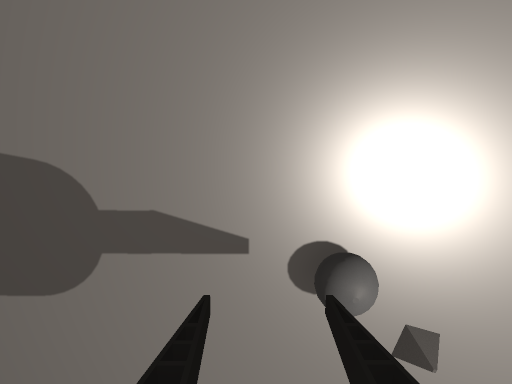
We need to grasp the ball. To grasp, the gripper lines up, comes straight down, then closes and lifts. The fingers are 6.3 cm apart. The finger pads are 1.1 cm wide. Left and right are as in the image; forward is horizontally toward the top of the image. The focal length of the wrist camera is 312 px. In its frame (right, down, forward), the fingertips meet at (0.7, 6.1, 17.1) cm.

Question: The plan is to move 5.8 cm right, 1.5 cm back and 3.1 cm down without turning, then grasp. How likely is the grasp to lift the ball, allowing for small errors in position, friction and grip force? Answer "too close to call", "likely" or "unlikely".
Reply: unlikely
